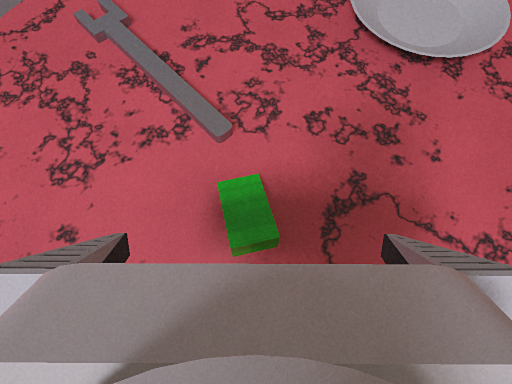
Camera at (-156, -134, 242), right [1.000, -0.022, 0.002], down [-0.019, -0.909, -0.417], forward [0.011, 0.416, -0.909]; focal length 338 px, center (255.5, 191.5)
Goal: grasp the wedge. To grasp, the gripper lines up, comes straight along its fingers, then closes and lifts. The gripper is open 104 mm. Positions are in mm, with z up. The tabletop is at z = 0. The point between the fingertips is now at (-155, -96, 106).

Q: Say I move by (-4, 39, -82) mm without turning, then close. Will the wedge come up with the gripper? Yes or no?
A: No

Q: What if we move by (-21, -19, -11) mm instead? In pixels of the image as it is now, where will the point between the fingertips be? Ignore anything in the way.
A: (204, 297)

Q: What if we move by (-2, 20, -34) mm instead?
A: (250, 224)

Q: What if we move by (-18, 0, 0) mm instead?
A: (212, 245)

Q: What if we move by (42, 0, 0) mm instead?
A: (356, 242)

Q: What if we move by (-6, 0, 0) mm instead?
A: (240, 245)

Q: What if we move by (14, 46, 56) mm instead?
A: (296, 55)

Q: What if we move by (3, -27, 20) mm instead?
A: (265, 308)

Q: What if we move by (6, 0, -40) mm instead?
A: (266, 265)
